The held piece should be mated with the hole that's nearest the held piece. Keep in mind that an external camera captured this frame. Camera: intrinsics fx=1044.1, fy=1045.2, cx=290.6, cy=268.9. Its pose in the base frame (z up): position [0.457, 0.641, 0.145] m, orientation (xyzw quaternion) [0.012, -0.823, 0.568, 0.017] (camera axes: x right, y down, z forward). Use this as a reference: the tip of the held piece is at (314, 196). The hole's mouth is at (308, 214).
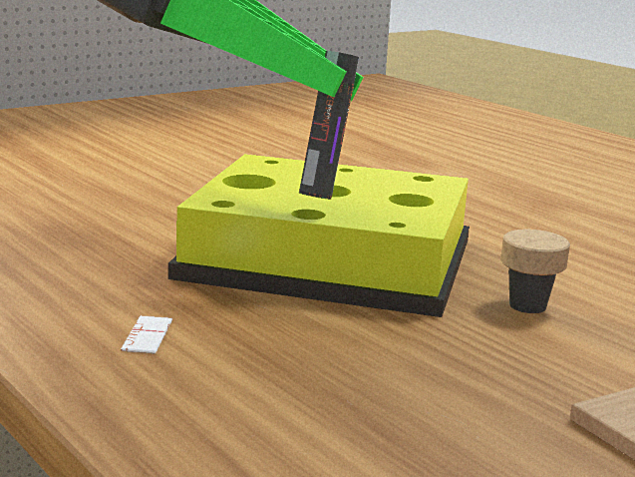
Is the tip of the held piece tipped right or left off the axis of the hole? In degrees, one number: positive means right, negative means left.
-8
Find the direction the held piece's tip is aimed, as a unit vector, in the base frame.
[0.15, 0.22, -0.96]
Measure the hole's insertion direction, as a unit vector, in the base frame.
[0.00, 0.00, -1.00]
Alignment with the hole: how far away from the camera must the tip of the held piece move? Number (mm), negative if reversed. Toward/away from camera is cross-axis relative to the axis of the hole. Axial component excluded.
+2.0
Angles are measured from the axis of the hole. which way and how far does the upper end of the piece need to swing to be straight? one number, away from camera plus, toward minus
-13°
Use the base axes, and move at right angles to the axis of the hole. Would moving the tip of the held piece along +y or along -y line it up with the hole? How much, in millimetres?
2.1 mm -y
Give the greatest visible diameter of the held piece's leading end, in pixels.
33
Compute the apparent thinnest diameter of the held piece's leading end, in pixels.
2
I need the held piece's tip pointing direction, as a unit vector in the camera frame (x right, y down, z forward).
[-0.19, 0.97, 0.13]
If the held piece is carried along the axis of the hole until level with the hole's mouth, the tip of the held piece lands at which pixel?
(313, 215)
